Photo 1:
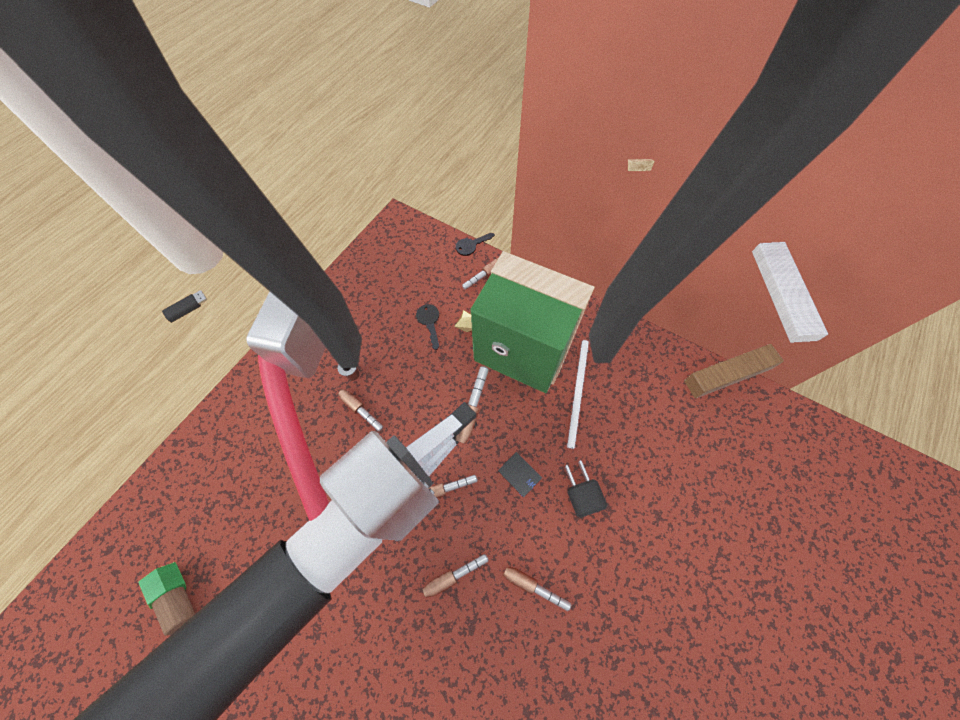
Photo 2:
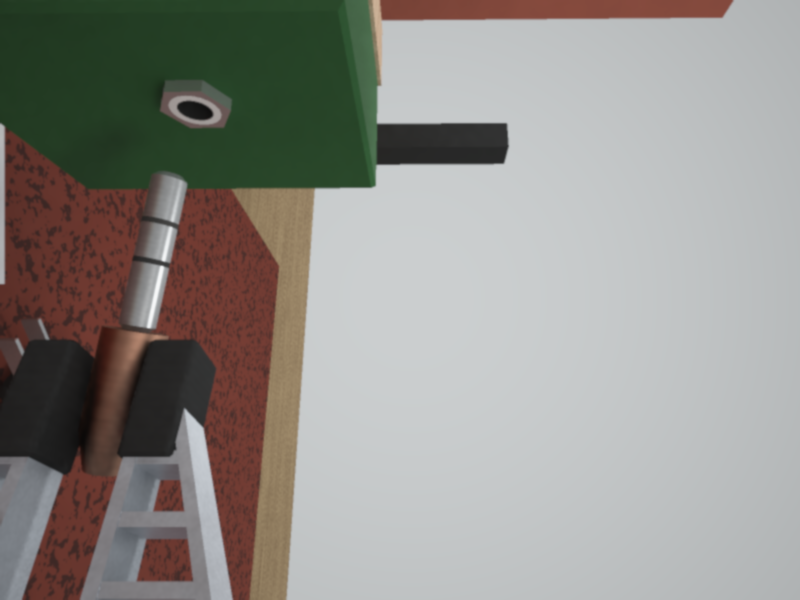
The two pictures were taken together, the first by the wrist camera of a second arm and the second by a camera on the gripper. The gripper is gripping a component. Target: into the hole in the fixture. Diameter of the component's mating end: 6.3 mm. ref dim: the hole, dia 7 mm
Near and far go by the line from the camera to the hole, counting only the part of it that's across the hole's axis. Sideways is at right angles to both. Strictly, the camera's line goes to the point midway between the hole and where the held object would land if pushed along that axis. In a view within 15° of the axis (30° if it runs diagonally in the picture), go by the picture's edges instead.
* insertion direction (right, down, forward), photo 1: [0.45, -0.81, 0.37]
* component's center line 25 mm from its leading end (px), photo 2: [141, 304]
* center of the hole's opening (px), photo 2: [195, 110]
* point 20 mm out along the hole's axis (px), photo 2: [185, 201]
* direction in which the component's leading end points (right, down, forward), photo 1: [0.30, -0.92, 0.23]
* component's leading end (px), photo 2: [170, 175]
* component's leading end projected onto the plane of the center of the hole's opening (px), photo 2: [179, 99]

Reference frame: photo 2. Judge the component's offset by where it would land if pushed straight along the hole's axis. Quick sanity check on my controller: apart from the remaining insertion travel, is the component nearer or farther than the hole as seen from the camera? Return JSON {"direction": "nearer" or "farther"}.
{"direction": "nearer"}

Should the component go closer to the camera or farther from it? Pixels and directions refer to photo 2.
Farther
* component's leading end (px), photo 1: [484, 367]
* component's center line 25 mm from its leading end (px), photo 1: [474, 400]
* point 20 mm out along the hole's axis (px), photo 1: [487, 372]
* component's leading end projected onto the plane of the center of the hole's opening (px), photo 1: [494, 349]

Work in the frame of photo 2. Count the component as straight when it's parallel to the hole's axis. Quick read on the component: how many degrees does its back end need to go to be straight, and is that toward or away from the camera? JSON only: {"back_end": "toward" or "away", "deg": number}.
{"back_end": "toward", "deg": 12}

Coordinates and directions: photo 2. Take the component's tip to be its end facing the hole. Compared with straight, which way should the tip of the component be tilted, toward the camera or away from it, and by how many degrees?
Away from the camera, 12°
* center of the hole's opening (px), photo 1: [499, 350]
